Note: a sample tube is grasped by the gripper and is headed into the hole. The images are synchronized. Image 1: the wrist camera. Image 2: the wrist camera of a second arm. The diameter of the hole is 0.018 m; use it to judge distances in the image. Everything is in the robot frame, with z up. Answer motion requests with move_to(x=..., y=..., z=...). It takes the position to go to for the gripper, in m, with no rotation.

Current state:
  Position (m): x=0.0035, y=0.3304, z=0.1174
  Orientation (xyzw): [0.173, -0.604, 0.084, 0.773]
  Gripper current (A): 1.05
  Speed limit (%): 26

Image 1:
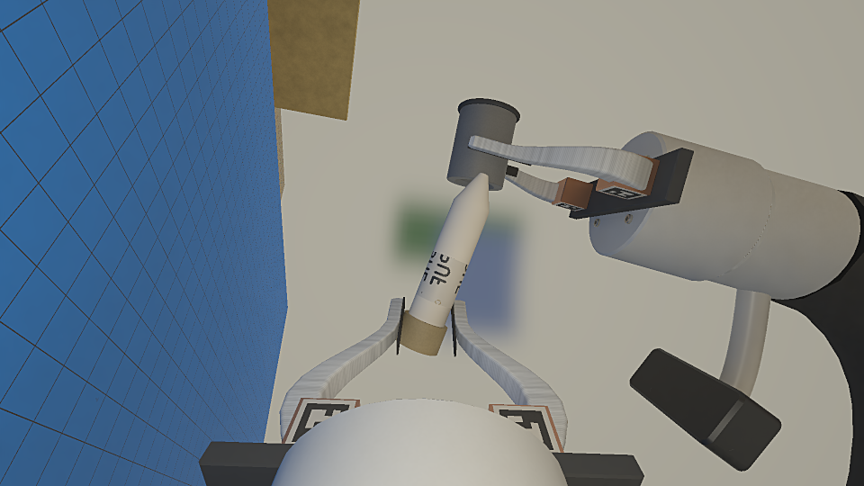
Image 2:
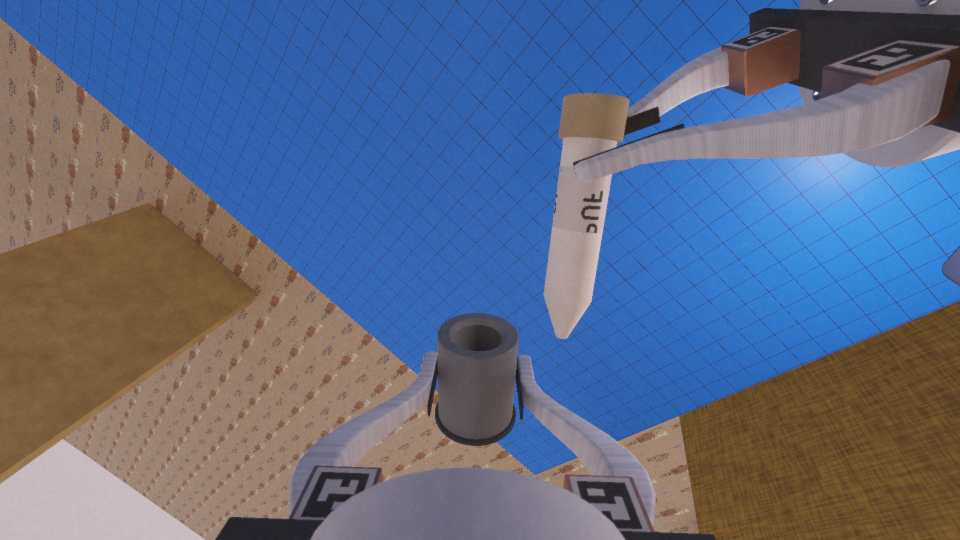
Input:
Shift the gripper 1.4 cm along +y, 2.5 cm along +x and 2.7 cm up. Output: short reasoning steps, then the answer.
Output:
Now at x=0.0035, y=0.3304, z=0.1174
Move by x=0.0250, y=0.0140, z=0.0270
x: 0.0035 + 0.0250 = 0.0285
y: 0.3304 + 0.0140 = 0.3444
z: 0.1174 + 0.0270 = 0.1444
Final answer: move_to(x=0.0285, y=0.3444, z=0.1444)
